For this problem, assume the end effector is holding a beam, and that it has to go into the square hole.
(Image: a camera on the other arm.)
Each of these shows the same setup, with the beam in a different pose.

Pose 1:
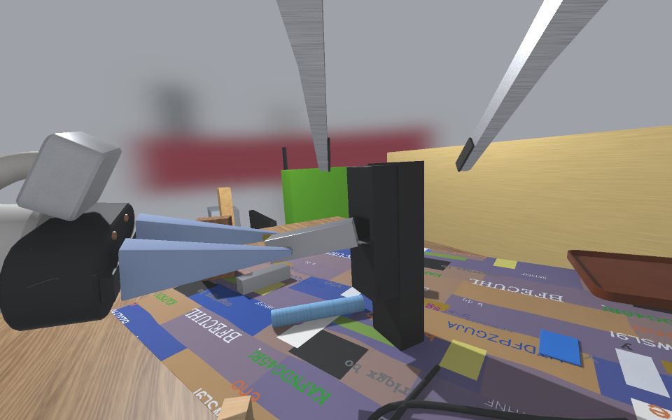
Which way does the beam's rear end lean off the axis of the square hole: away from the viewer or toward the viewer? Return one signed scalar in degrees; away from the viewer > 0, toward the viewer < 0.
35
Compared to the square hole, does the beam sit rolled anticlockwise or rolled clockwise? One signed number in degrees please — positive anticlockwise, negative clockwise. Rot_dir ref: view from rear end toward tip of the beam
2
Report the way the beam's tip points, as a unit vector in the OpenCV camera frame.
[0.97, -0.21, -0.14]

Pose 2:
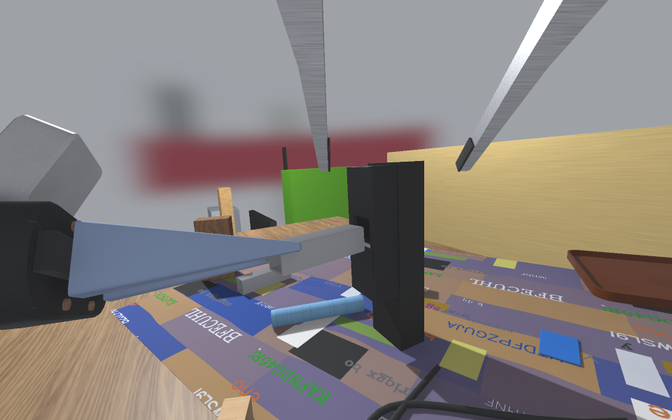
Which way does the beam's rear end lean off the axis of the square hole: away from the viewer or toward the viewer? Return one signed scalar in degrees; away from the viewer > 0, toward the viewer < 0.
-10
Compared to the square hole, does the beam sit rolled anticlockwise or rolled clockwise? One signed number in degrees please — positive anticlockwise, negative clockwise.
1
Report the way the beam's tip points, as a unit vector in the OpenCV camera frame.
[0.79, -0.14, 0.60]

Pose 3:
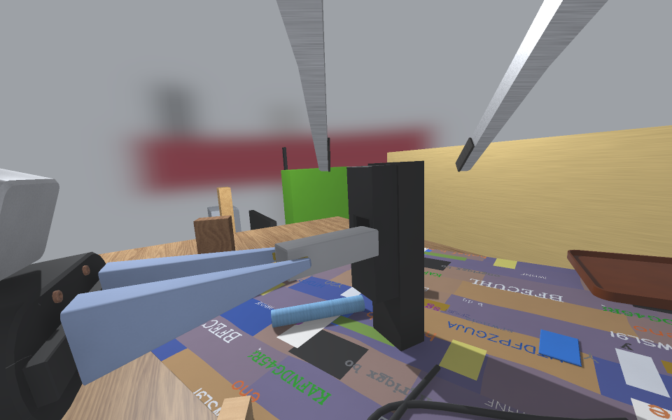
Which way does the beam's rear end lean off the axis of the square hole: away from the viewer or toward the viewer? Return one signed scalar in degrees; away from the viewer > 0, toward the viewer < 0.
-7
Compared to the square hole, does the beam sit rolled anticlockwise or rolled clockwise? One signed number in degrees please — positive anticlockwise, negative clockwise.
0
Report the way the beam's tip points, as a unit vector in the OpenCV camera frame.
[0.82, -0.13, 0.55]

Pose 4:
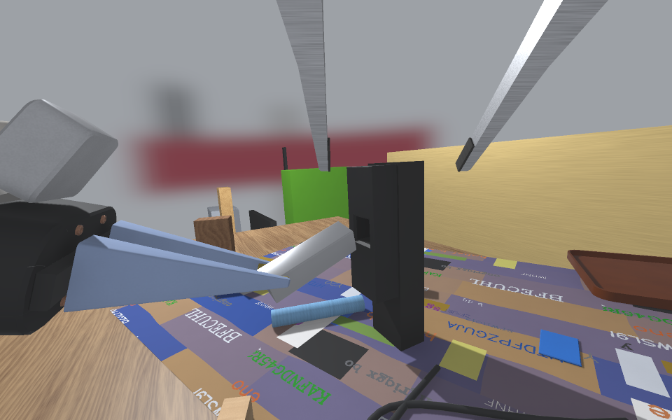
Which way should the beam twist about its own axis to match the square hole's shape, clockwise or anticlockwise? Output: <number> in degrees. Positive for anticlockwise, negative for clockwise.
18
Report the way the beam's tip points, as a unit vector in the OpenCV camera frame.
[0.79, -0.46, 0.40]

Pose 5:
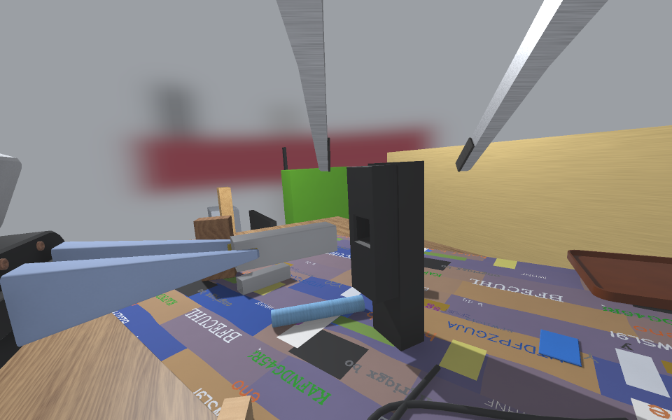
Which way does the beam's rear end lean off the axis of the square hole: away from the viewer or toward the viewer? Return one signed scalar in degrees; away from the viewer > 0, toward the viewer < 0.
0
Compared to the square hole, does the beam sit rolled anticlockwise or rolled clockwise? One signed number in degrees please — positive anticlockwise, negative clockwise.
0
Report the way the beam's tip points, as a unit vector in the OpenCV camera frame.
[0.89, -0.12, 0.45]

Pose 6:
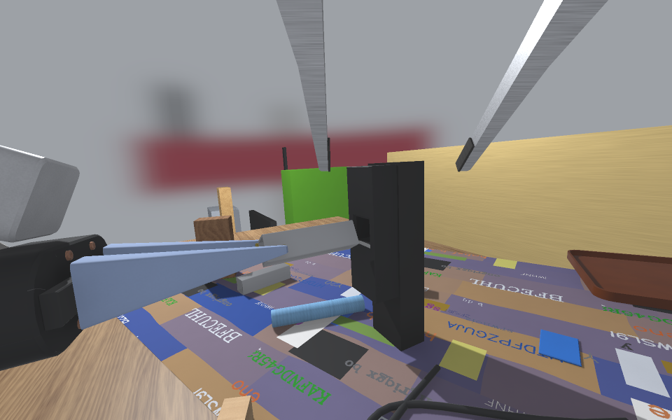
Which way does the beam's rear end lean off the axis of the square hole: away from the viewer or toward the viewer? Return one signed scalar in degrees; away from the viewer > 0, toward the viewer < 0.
0
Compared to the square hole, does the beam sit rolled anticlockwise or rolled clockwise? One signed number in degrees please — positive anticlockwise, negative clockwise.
28
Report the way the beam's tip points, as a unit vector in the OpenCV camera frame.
[0.89, -0.12, 0.45]

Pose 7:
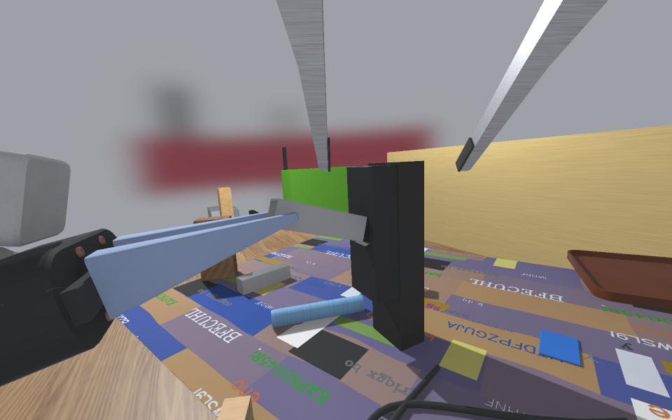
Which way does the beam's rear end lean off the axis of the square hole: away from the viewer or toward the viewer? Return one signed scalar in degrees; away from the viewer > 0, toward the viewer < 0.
-5
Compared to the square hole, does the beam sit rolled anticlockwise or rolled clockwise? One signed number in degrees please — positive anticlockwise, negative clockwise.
5
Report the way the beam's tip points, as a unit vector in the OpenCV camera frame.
[0.86, 0.18, 0.47]

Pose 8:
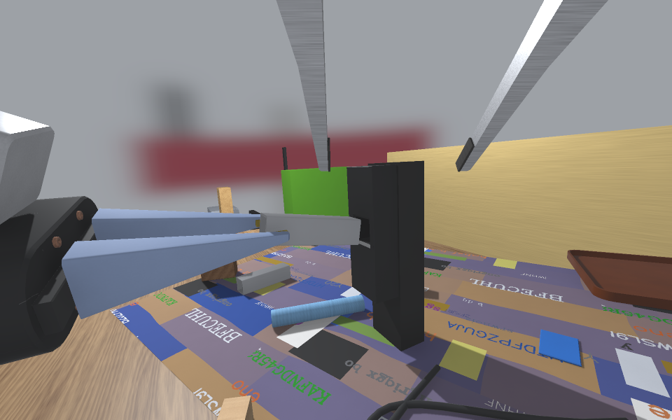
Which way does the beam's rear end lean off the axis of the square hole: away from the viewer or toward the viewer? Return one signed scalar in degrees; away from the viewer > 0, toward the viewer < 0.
-2
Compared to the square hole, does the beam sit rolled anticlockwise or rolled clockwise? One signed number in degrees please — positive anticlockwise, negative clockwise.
0
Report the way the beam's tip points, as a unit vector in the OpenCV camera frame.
[0.89, 0.05, 0.46]
